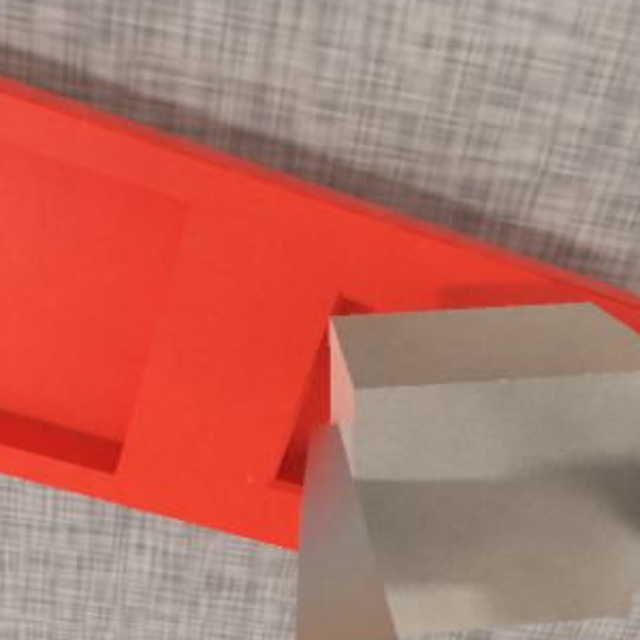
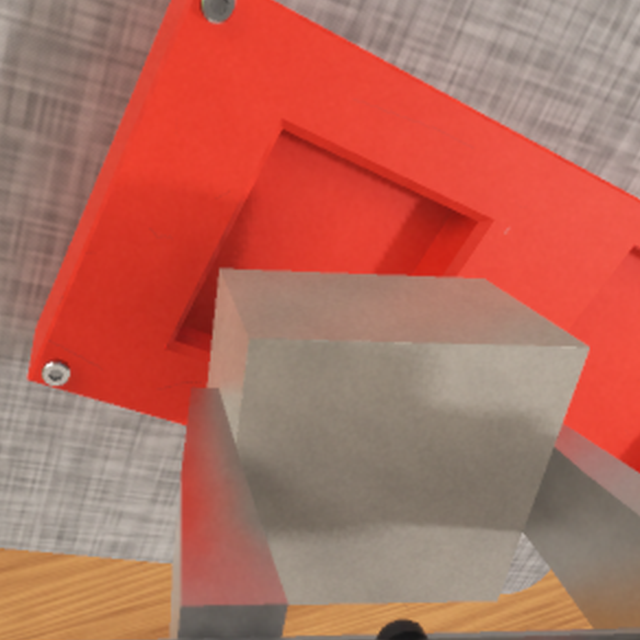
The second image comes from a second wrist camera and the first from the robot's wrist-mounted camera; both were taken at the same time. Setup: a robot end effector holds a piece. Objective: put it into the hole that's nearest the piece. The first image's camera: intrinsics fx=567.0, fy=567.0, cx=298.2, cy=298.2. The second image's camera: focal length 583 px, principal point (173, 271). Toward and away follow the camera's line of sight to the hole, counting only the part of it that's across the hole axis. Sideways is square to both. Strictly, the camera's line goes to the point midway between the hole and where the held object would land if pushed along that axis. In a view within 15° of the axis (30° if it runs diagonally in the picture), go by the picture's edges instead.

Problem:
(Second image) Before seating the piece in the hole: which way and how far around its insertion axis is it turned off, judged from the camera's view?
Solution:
counterclockwise 20°

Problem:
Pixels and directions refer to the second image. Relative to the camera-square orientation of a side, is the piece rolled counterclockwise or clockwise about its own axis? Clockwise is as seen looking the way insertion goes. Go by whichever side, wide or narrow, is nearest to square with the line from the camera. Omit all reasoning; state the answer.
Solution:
clockwise

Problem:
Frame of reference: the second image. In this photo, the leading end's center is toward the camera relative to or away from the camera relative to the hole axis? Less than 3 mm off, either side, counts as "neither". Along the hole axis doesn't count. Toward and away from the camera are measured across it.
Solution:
away

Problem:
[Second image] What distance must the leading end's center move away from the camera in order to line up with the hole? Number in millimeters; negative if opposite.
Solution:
-8

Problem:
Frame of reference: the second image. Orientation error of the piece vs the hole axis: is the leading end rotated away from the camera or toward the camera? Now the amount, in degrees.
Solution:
away, 4 degrees

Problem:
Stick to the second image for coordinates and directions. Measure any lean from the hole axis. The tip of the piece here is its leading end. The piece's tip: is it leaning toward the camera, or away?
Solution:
away
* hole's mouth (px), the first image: (406, 426)
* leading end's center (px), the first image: (452, 422)
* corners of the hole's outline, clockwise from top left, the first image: (344, 300), (547, 365), (459, 534), (274, 482)
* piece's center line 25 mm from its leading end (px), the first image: (497, 500)
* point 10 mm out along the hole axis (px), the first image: (414, 447)
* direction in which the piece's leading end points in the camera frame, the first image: [-0.08, -0.36, 0.93]
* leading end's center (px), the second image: (332, 391)
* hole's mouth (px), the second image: (328, 285)
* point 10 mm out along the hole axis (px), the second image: (344, 304)
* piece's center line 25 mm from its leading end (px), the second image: (379, 470)
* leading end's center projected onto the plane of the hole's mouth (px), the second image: (297, 337)
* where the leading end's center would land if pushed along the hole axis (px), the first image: (428, 376)

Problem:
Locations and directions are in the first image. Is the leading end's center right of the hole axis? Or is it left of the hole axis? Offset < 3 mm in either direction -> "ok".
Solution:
right
